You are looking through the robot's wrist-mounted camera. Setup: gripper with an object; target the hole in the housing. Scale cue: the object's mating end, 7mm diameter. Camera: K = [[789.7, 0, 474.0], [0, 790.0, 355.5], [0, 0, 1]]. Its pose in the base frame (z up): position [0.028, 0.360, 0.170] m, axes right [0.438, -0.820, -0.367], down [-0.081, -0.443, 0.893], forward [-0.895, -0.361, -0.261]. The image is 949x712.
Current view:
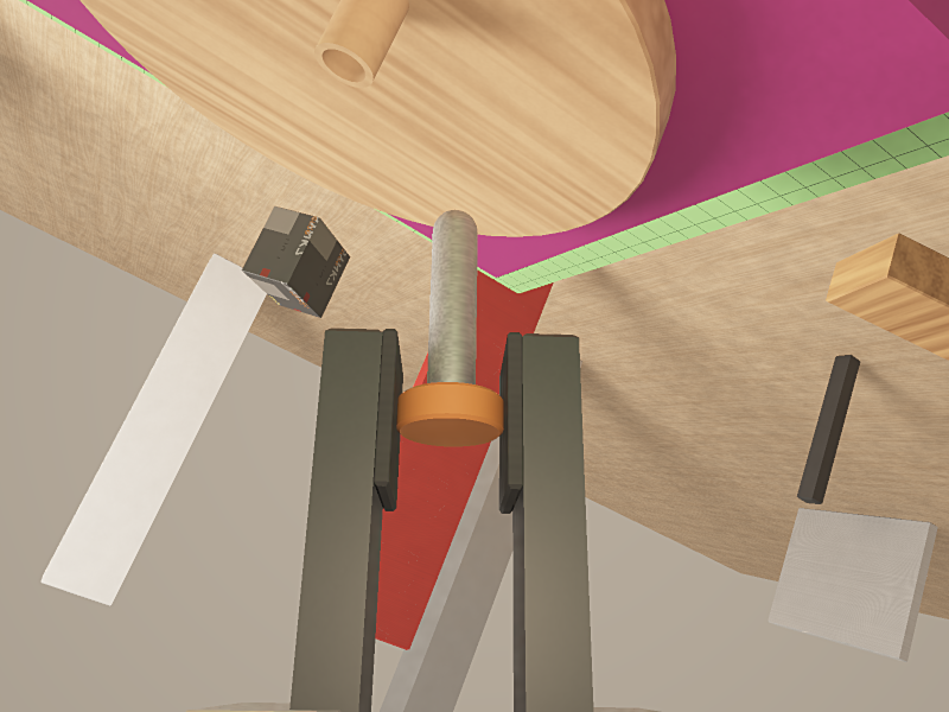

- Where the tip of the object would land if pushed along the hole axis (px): [488, 139]
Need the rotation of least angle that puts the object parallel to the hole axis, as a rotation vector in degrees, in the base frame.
[-15, -15, 0]
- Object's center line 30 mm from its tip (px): [450, 395]
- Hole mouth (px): [343, 66]
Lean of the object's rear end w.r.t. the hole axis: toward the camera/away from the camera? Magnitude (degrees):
Toward, 12°
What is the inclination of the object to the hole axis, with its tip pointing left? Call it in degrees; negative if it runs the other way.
18
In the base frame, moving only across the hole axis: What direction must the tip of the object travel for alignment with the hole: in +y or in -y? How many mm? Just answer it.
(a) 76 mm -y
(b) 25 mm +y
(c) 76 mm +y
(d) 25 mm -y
b
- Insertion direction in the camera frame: [0.37, -0.89, 0.26]
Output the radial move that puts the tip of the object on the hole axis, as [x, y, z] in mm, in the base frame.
[-5.6, 24.5, 0.0]
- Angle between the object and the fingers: 0°
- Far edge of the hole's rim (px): [340, 77]
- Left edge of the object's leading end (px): [446, 211]
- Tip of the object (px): [455, 213]
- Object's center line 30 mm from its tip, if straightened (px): [379, 387]
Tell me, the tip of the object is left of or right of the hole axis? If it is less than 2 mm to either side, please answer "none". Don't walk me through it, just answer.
Right
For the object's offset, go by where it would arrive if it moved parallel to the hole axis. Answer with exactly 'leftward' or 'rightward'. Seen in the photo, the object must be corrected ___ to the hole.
leftward
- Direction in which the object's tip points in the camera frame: [0.01, -0.93, 0.38]
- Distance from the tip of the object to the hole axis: 25 mm
